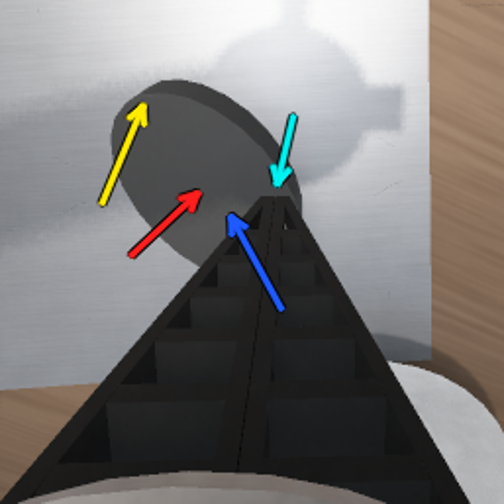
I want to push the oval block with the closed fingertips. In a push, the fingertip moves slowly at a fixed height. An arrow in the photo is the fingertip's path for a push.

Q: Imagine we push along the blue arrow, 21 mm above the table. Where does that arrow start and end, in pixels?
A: From (281, 308) to (231, 216)

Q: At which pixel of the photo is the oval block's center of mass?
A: (214, 179)

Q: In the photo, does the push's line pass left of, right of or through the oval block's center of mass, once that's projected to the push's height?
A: Through it

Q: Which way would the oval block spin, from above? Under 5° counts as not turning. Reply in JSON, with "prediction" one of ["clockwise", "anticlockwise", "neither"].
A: {"prediction": "neither"}
